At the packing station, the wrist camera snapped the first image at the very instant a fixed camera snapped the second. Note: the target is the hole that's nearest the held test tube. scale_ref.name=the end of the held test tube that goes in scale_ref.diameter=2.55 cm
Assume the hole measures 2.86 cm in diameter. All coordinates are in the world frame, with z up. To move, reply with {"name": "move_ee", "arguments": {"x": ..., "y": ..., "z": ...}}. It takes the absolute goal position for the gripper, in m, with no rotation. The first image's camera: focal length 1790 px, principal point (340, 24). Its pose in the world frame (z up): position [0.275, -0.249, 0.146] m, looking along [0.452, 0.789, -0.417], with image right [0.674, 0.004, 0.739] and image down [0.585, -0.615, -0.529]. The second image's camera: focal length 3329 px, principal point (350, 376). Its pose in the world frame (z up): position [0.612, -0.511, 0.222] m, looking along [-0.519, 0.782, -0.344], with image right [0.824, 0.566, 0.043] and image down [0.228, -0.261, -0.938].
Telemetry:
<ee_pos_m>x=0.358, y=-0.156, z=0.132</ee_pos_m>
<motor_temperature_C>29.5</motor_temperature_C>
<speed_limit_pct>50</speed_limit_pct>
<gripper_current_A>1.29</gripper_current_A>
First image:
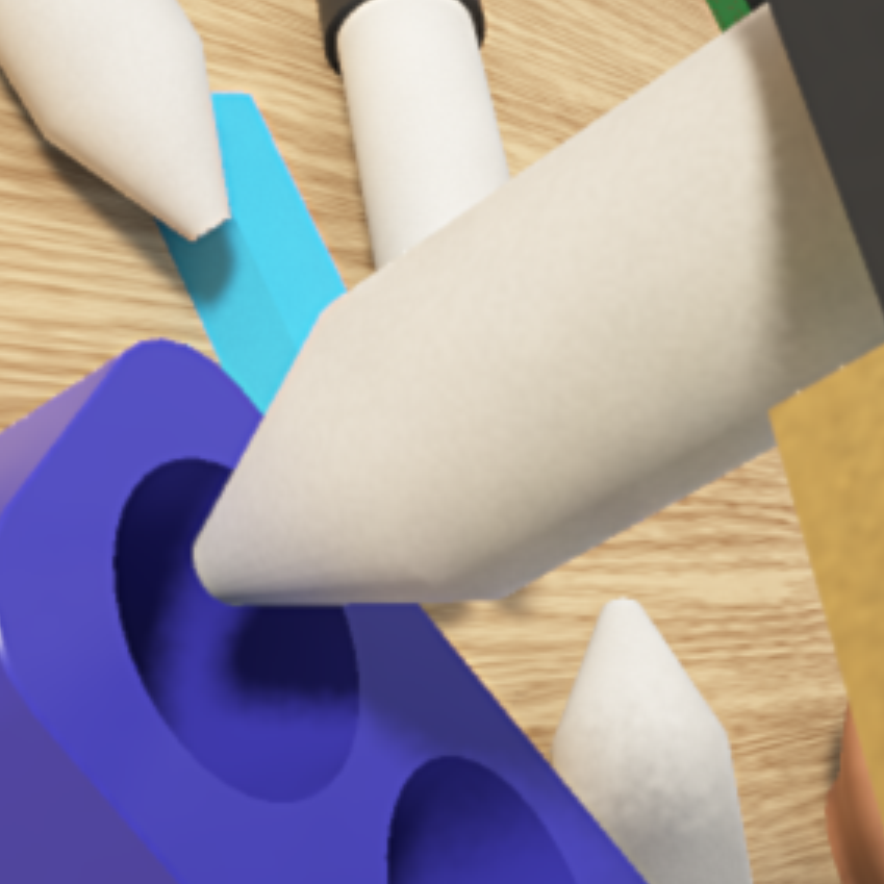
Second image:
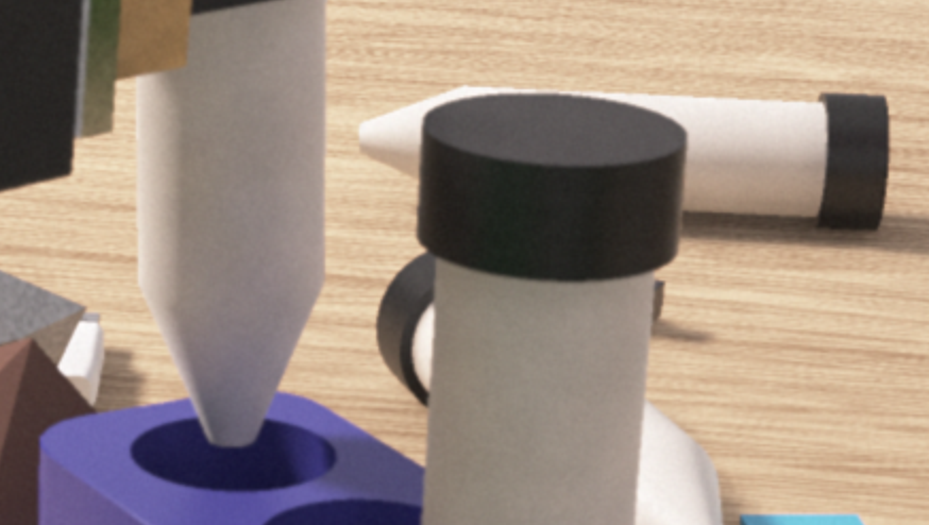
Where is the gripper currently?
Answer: x=0.358, y=-0.156, z=0.132
